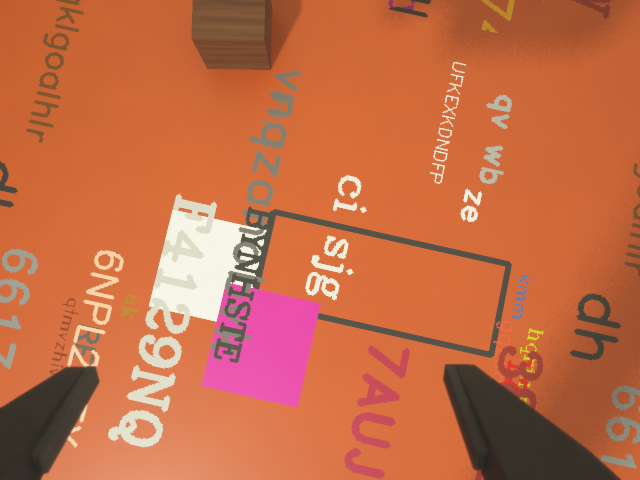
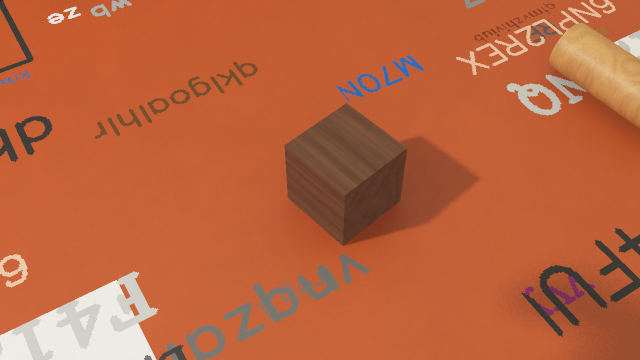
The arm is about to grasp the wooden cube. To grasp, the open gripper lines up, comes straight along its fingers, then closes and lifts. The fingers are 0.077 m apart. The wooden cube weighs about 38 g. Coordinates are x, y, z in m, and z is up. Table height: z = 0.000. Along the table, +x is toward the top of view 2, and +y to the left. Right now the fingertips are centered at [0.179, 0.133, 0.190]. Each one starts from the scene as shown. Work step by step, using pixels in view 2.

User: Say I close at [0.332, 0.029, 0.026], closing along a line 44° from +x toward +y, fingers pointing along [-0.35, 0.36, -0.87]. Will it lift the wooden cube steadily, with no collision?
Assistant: Open fingertips: [306, 114] and [421, 201]
Their height above the table: 0.026 m
Way in: clear.
The fingers overlap it by 0.017 m from their tips.
Width at the pads: 0.039 m
Once gripped, the pads press on it head-on.
Weight: about 38 g
Center of mass: [344, 174]
The pads can hold that.
Answer: Yes

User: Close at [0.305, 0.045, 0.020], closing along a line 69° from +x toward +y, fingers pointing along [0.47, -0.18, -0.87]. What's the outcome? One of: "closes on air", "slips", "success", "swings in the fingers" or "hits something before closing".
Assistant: Open fingertips: [252, 185] and [407, 232]
Their height above the table: 0.020 m
Way in: clear.
The fingers overlap it by 0.014 m from their tips.
They meet a corner or a slope.
That's too steep for friction to hold.
Answer: slips

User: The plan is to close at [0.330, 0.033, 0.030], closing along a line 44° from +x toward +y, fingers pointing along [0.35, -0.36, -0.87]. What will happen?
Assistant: Open fingertips: [297, 112] and [414, 199]
Their height above the table: 0.030 m
Way in: clear.
The fingers overlap it by 0.013 m from their tips.
Width at the pads: 0.039 m
Once gripped, the pads press on it head-on.
Weight: about 38 g
Center of mass: [344, 174]
The pads can hold that.
Answer: It's held firmly, and lifts cleanly.

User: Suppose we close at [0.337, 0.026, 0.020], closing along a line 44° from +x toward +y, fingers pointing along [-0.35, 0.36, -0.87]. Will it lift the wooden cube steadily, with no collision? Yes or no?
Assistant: Open fingertips: [312, 115] and [426, 200]
Their height above the table: 0.020 m
Way in: clear.
The fingers overlap it by 0.012 m from their tips.
Width at the pads: 0.039 m
Once gripped, the pads press on it head-on.
Weight: about 38 g
Center of mass: [344, 174]
The pads can hold that.
Answer: Yes

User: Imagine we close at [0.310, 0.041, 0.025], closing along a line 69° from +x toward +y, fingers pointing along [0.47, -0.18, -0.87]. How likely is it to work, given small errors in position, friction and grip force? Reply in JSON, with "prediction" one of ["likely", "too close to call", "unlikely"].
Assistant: Open fingertips: [260, 171] and [416, 218]
Their height above the table: 0.025 m
Way in: clear.
The fingers overlap it by 0.018 m from their tips.
They meet a corner or a slope.
That's too steep for friction to hold.
Answer: {"prediction": "unlikely"}
